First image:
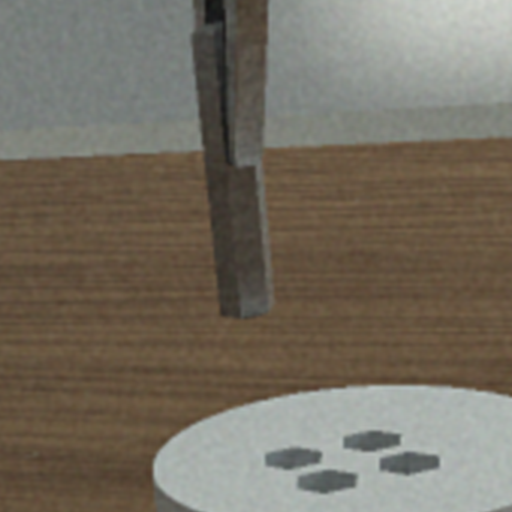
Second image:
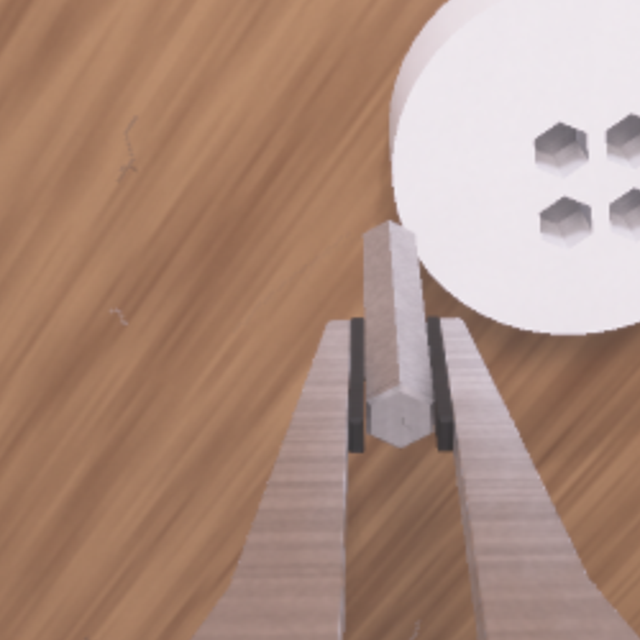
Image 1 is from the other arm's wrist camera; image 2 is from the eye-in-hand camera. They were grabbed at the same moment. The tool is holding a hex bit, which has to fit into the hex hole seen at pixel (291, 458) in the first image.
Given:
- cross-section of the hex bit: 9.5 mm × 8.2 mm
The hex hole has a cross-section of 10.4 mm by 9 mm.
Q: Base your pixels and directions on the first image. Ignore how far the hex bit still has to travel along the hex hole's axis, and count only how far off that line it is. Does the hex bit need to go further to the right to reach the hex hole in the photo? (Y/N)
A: Y
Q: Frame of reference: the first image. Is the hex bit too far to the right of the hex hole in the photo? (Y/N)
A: N
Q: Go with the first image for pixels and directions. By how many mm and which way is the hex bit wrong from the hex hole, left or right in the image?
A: 6 mm left
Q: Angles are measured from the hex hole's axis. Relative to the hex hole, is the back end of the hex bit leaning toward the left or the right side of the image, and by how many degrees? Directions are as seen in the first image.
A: Toward the left side, 2 degrees
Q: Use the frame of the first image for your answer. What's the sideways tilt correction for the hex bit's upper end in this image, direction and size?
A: Right, 2°
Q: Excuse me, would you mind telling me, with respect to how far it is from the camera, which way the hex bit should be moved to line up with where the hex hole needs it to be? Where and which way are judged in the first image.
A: Nearer the camera
